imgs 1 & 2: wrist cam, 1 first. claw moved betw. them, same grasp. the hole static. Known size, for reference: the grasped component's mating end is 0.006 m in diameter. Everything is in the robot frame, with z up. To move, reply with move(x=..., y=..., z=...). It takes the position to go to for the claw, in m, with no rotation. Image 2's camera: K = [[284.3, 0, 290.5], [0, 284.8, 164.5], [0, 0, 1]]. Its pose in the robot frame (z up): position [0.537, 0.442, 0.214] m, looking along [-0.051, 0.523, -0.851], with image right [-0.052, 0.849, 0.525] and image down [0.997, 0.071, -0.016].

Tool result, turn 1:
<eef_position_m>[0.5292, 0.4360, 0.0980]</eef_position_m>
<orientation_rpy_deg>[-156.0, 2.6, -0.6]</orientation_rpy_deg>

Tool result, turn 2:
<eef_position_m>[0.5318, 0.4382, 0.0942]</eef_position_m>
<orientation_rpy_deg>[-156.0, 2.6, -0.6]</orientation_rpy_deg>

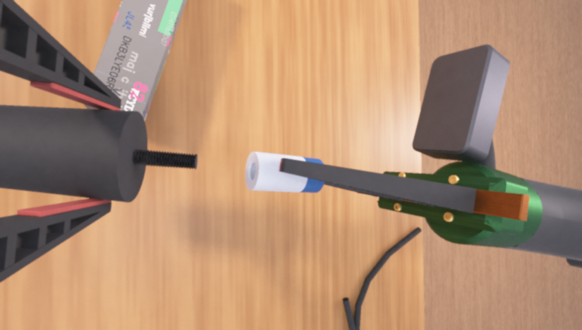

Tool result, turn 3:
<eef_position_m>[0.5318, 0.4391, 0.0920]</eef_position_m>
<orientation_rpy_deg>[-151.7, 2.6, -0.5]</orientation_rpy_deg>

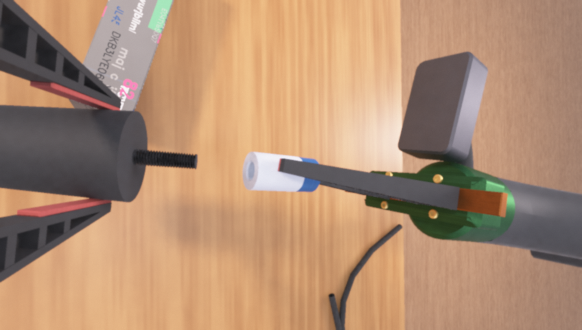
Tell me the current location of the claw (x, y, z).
[0.5318, 0.4391, 0.0920]
